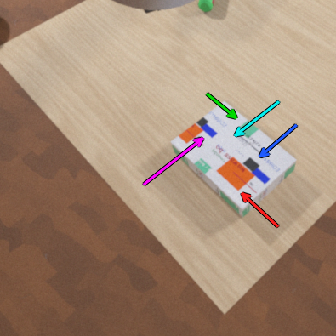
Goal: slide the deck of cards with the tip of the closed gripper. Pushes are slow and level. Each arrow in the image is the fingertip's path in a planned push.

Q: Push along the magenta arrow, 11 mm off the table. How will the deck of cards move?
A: It slides, and turns clockwise by about 25° (seen from above).
